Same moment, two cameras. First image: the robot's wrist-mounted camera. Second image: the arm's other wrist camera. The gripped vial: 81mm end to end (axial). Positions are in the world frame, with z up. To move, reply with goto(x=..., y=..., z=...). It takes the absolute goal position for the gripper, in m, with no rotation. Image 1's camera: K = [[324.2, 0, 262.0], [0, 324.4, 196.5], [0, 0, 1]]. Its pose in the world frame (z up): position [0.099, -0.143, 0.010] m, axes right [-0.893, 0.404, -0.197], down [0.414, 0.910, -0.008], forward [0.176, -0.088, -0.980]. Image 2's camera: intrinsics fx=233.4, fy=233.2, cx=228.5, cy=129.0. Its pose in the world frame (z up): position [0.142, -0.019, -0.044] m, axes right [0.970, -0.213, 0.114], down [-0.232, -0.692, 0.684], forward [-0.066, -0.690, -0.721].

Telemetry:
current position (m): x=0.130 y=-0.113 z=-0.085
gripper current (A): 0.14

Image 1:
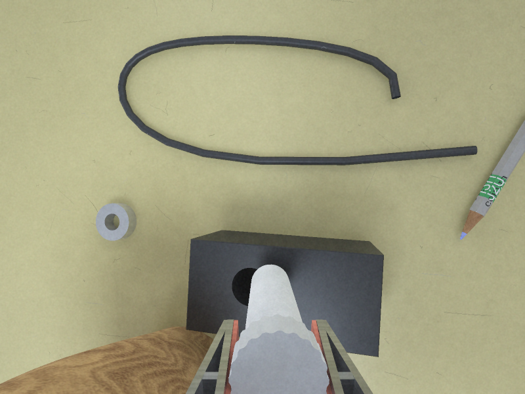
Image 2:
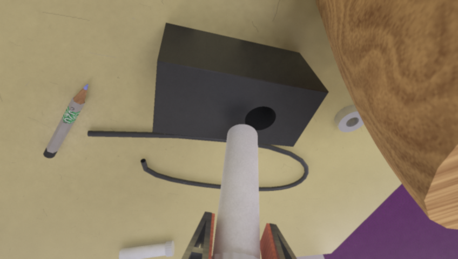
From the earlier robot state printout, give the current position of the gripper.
x=0.130 y=-0.113 z=-0.085
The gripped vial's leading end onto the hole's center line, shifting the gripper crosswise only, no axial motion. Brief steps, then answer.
Now at x=0.130 y=-0.113 z=-0.085
Move by x=0.013 y=0.000 z=0.000
x: 0.130 + 0.013 = 0.143
y: -0.113 + 0.000 = -0.113
z: -0.085 + 0.000 = -0.085
Final answer: goto(x=0.143, y=-0.113, z=-0.085)
